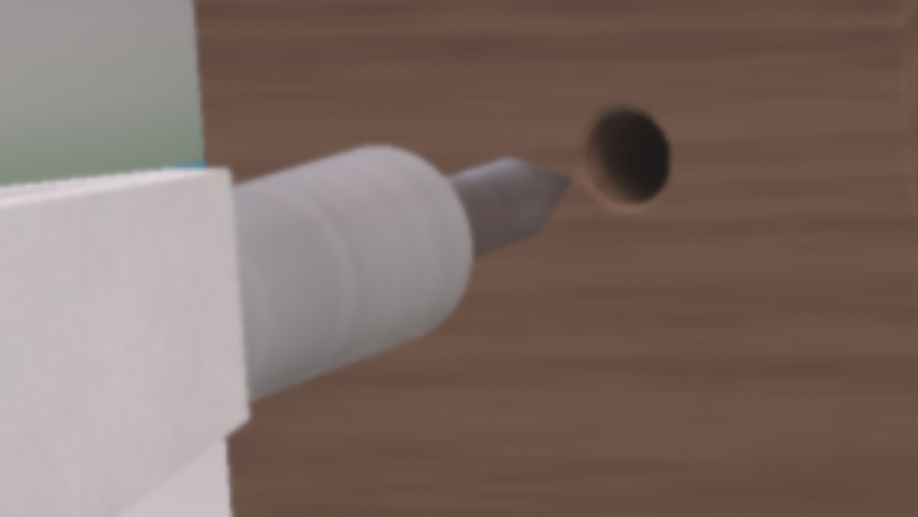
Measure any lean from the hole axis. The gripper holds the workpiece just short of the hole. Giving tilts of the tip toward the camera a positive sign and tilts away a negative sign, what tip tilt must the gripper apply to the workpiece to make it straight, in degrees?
+2°
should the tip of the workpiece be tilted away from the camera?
no
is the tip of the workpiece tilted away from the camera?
yes
